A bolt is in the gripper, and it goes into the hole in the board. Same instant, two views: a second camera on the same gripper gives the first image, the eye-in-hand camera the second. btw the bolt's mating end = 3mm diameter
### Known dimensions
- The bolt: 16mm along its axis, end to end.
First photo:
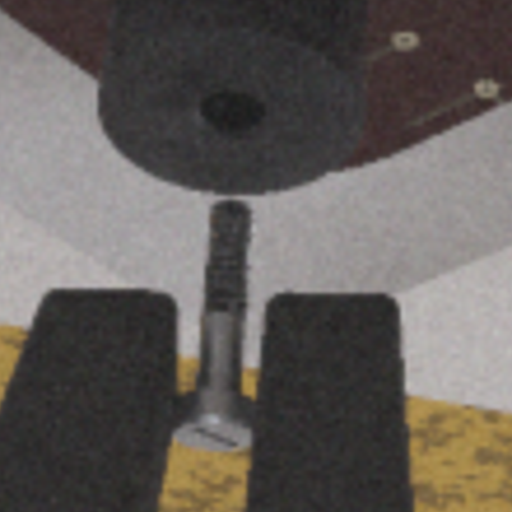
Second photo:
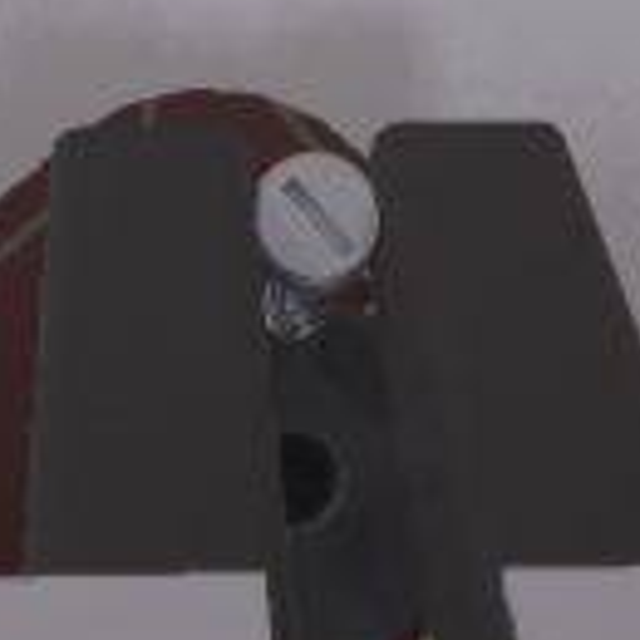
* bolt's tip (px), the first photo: (232, 208)
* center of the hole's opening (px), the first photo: (231, 116)
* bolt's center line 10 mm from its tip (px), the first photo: (221, 349)
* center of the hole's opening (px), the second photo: (295, 477)
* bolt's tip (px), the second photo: (292, 308)
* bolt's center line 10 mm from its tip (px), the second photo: (307, 252)
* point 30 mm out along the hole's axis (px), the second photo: (346, 466)
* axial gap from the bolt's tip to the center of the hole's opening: 1.6 mm
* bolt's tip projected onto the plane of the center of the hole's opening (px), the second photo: (290, 310)
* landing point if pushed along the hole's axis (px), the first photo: (234, 188)
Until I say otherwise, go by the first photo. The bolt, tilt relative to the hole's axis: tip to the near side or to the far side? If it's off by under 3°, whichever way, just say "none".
near side
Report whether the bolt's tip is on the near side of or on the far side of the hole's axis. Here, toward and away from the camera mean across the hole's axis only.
far side
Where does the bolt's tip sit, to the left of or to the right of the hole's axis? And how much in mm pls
right, 0.5 mm
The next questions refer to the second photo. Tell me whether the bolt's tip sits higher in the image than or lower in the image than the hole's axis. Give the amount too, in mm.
higher, 7.6 mm
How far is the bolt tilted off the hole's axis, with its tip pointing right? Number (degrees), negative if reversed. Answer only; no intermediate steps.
-1
